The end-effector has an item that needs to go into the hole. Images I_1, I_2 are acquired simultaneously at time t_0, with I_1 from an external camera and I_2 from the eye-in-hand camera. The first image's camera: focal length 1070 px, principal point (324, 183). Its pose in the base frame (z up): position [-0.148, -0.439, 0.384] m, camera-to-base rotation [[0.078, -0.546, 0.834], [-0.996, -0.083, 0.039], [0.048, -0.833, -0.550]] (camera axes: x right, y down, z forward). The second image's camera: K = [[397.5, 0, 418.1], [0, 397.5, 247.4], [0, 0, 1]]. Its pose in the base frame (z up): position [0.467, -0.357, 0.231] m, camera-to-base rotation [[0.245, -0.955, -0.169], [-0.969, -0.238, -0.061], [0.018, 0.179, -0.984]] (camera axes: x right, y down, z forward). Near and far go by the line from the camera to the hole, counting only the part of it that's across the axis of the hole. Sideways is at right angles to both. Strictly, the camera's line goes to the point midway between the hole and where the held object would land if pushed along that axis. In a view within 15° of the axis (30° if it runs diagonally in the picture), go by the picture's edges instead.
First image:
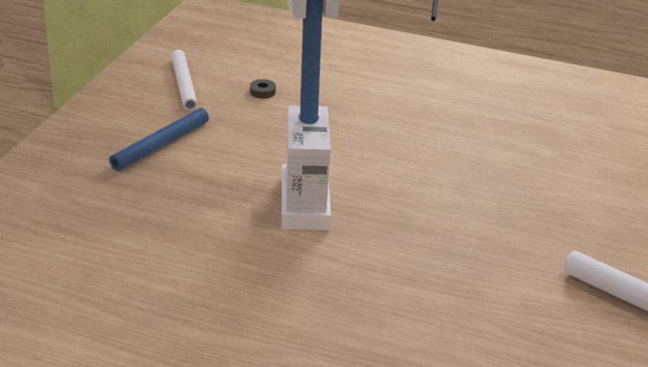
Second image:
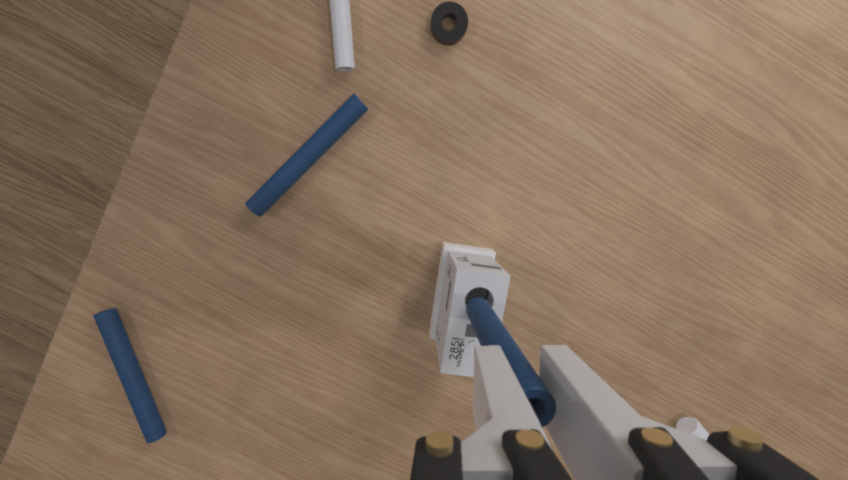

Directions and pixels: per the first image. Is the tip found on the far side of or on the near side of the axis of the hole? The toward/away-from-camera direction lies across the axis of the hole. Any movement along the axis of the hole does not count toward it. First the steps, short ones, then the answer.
The first image: tip at (308, 119), hole at (308, 117)
The second image: tip at (478, 309), hole at (479, 301)
Let g be the gap along the axis, d the offset away from the first image's camera, and s the offset to the right in the first image
s ≈ 0.2 mm
In the first image it looks -1.6 mm out along the axis: 0.87 g + 0.5 d = -1.6
In the second image it looks 3.1 mm out along the axis: 0.35 g - 0.73 d + 0.59 s = 3.1
Solving: g = 0.4 mm, d = -3.9 mm
Answer: near side

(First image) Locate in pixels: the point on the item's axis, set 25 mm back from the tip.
(310, 82)

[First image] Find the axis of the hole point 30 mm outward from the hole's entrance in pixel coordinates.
(310, 73)

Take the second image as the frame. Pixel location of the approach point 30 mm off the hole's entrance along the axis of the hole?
(492, 325)

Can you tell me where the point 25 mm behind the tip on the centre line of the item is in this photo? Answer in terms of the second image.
(488, 328)

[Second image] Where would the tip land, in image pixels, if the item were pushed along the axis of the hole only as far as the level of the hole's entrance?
(477, 309)

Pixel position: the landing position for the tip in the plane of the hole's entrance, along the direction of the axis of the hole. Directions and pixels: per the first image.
(308, 120)

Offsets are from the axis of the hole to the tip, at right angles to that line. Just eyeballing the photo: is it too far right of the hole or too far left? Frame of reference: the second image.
It's too far left.

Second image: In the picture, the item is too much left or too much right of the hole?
Too much left
